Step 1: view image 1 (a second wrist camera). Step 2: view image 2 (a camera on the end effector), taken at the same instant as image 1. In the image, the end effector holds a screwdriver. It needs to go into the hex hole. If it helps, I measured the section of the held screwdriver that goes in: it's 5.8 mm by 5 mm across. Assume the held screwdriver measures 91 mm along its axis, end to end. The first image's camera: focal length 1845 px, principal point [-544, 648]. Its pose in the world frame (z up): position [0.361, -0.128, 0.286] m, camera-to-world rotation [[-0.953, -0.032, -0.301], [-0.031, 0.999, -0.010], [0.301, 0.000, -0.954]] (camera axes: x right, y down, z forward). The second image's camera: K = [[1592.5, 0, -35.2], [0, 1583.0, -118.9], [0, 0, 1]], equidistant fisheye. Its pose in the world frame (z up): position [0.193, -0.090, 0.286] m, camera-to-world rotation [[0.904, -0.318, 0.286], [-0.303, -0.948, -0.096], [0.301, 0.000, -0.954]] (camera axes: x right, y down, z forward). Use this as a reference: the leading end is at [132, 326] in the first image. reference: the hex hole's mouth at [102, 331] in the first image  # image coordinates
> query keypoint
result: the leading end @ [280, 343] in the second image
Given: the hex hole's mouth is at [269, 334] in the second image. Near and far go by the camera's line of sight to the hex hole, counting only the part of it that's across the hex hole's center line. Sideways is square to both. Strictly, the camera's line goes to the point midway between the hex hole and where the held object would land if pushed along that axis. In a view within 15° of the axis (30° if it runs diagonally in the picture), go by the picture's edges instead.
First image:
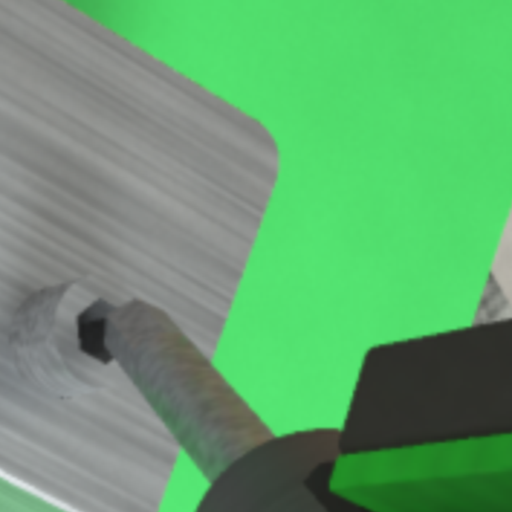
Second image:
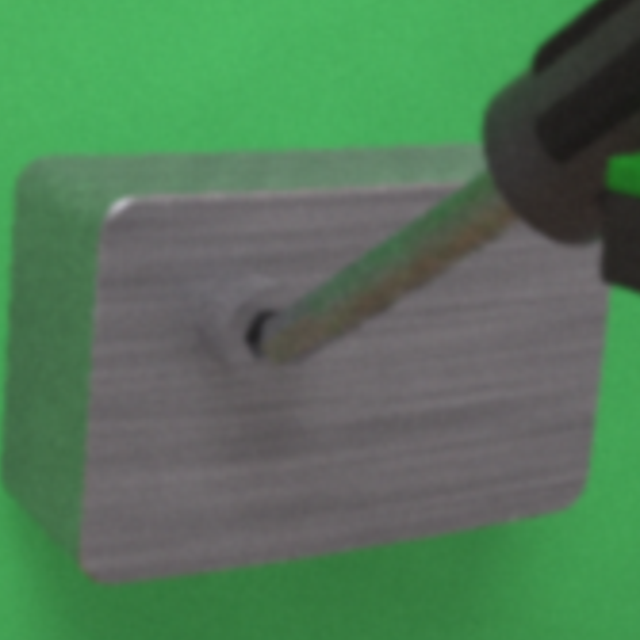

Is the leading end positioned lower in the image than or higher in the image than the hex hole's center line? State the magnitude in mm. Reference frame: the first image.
0.3 mm lower
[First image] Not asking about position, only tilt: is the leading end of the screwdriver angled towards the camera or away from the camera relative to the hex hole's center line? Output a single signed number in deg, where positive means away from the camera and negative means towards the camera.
28
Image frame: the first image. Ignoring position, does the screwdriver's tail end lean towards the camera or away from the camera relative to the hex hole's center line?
Towards
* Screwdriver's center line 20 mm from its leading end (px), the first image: [198, 406]
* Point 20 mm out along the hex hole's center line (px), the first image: [257, 291]
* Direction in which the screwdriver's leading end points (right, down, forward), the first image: [0.05, -0.48, 0.88]
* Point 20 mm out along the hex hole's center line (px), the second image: [367, 386]
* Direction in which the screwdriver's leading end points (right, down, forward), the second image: [-0.37, 0.56, 0.74]
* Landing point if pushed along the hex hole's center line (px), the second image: [264, 335]
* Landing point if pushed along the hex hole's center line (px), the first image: [108, 333]
